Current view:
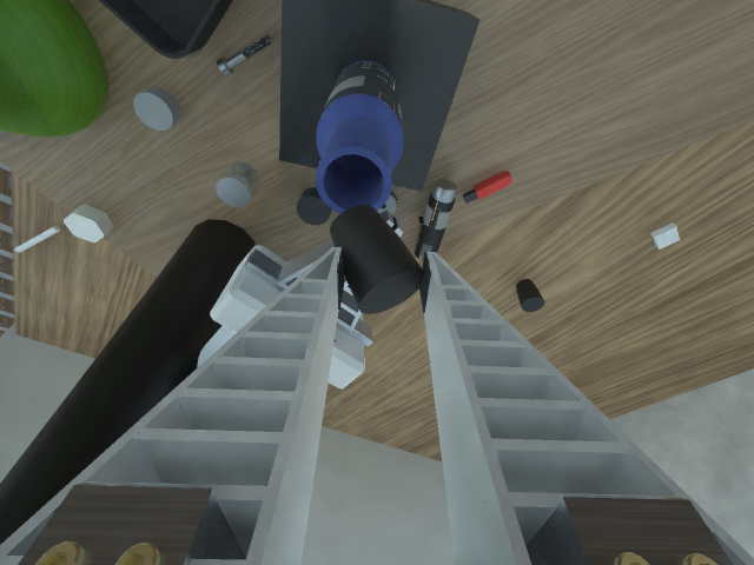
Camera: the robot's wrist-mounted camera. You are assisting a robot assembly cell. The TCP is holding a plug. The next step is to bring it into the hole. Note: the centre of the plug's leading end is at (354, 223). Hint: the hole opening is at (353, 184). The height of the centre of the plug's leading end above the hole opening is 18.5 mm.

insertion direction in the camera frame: [0.01, -0.69, 0.73]
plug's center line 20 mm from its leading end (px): (376, 264)
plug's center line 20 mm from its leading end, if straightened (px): (349, 256)

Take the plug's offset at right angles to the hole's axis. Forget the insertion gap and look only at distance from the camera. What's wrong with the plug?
Too far from the camera.

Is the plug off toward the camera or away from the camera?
away from the camera

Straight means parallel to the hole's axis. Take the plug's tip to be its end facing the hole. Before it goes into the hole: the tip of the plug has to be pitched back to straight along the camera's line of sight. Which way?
Away from the lens

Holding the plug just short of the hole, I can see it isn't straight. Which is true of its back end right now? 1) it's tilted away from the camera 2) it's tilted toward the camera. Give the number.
1
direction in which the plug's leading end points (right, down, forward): [-0.44, -0.79, 0.42]
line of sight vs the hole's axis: 28 degrees
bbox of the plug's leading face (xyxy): [329, 204, 377, 241]
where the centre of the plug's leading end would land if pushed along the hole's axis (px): (357, 199)
